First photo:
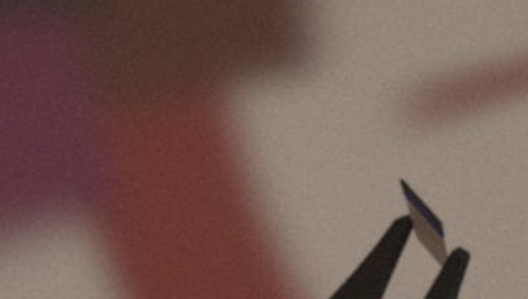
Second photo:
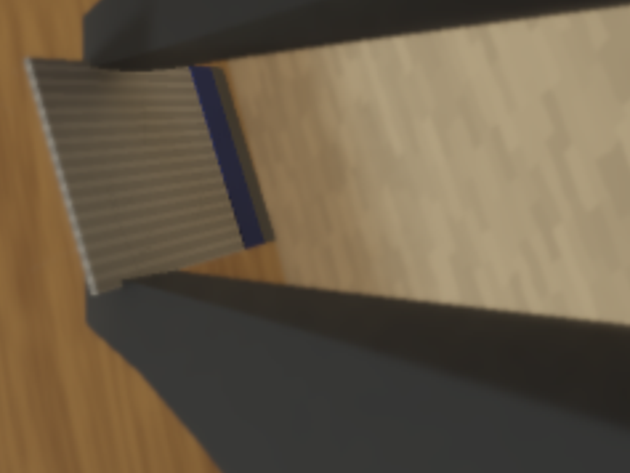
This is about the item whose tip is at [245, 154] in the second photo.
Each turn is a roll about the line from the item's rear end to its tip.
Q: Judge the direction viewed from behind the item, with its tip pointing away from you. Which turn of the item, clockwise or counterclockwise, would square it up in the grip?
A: clockwise

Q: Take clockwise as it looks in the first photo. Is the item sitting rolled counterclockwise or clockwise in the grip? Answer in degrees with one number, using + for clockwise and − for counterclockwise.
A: +16.1
